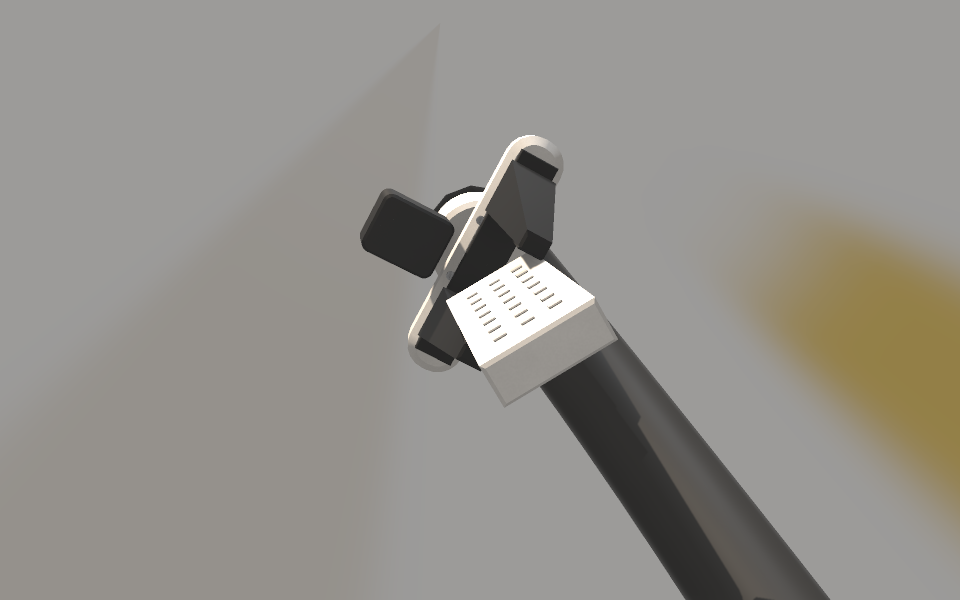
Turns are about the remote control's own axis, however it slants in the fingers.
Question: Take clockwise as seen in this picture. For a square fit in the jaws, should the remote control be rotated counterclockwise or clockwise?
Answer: counterclockwise

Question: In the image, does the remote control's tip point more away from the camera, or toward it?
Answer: toward
